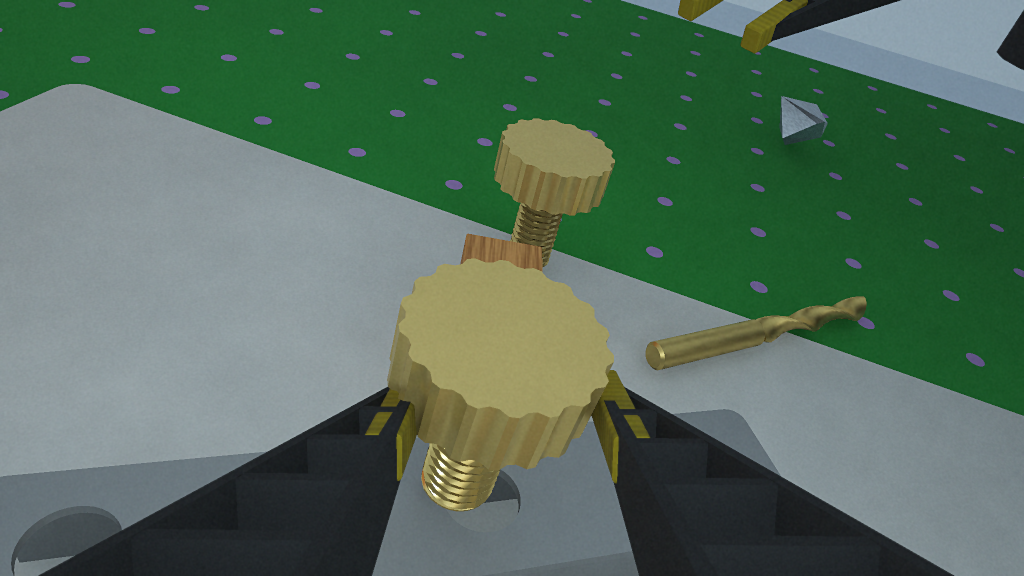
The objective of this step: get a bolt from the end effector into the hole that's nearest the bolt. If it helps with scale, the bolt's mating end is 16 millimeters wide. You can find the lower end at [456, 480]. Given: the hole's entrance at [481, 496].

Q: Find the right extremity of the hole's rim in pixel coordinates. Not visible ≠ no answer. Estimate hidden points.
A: [520, 507]

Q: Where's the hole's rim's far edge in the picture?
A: [490, 465]

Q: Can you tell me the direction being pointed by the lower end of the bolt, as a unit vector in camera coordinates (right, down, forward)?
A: [-0.25, 0.74, 0.63]

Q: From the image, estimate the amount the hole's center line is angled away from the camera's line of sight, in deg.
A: 35 degrees

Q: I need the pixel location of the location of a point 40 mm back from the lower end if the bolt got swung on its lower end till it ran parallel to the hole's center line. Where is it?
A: [491, 349]

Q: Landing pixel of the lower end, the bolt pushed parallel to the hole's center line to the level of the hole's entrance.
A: [455, 485]

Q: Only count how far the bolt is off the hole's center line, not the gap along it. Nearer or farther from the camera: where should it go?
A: nearer

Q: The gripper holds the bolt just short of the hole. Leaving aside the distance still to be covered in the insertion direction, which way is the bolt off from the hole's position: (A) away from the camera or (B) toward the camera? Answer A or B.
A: A

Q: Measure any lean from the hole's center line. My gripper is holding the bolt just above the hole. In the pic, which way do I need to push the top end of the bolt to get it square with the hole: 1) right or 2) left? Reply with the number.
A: 2

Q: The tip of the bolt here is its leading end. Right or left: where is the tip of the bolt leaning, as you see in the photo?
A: left

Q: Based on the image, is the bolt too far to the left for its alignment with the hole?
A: Yes
